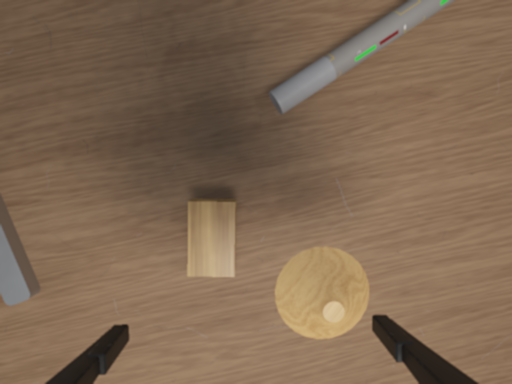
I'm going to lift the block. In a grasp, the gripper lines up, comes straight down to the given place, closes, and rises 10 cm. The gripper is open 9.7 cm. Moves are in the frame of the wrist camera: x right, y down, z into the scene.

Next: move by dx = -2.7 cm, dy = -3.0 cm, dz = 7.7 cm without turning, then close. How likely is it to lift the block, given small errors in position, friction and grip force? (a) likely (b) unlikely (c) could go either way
a

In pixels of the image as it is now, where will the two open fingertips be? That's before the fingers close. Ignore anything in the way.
[137, 232] and [286, 227]

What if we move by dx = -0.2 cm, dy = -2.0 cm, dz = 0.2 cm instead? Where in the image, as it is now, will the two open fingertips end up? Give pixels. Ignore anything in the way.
[127, 281] and [365, 273]

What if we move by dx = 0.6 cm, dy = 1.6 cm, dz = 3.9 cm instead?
[172, 328] and [356, 321]

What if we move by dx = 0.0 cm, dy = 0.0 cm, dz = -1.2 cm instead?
[115, 348] and [384, 337]

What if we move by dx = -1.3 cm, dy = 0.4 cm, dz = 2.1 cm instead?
[120, 319] and [327, 311]

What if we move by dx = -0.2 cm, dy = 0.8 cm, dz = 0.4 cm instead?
[128, 347] and [363, 338]

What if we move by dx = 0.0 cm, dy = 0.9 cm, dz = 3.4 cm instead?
[156, 318] and [347, 311]

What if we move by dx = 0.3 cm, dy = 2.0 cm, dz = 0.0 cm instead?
[136, 382] and [378, 371]

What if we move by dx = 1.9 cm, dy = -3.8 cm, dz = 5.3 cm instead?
[200, 222] and [369, 217]
